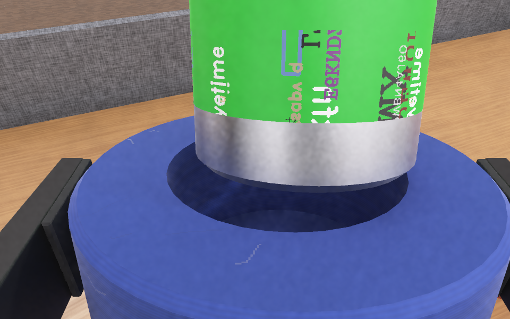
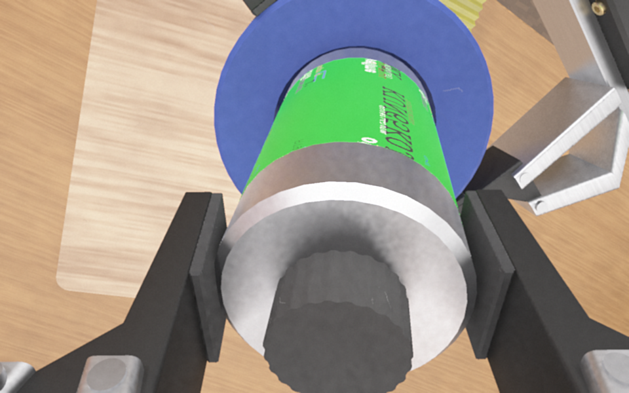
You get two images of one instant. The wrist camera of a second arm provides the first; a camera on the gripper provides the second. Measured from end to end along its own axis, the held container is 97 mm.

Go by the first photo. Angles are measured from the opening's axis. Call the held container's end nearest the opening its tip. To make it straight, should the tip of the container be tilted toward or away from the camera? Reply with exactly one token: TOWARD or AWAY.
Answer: AWAY
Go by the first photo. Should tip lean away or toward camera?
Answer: away
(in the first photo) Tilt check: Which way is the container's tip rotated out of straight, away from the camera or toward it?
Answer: The tip is rotated 8° toward the camera.
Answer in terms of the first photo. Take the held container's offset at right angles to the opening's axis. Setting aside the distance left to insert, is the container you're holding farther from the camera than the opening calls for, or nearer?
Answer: Nearer
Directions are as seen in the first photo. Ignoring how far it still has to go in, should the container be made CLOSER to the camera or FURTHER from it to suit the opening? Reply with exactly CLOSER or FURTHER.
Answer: FURTHER
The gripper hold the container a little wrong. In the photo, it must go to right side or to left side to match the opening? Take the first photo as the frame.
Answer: Left side
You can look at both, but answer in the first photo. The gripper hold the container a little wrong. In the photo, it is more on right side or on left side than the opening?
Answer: Right side
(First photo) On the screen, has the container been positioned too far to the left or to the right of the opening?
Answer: It has been positioned too far to the right.
